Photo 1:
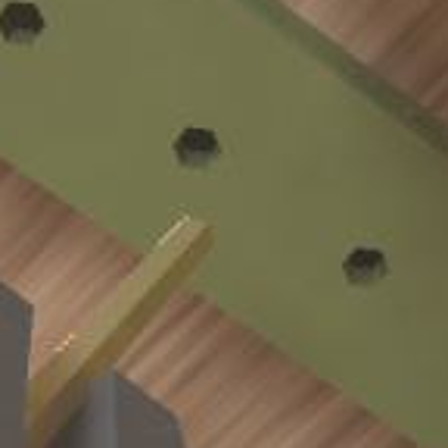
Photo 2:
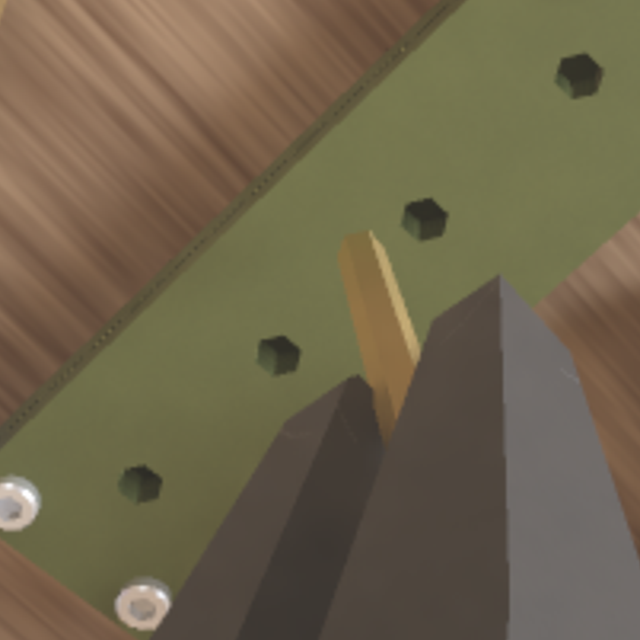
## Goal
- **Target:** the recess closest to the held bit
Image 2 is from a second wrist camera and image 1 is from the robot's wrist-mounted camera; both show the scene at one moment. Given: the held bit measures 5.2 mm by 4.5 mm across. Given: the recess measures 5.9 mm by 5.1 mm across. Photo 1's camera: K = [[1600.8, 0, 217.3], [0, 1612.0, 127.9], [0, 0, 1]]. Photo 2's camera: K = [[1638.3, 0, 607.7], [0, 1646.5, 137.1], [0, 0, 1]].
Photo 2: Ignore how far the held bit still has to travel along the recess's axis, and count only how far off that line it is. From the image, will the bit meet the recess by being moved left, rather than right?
No

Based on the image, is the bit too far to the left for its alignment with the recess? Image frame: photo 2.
Yes

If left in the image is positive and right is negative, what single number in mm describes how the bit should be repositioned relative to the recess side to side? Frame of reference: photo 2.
-6.6 mm

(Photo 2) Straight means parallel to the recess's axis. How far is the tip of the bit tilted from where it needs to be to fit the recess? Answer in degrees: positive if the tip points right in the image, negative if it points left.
-8°

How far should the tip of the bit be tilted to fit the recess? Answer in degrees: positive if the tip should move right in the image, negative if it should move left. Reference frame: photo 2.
+8°

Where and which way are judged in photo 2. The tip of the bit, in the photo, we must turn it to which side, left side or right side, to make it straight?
right

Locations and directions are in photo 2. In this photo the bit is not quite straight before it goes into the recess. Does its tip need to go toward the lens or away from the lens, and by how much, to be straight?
Toward the lens, 11°

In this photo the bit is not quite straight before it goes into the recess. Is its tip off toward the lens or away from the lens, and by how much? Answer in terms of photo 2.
Away from the lens, 11°

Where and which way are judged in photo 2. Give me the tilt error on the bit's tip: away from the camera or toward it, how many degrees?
Away from the camera, 11°

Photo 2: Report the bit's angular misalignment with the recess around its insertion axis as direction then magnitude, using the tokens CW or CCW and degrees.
CW 6

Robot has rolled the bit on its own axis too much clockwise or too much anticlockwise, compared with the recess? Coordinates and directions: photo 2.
clockwise
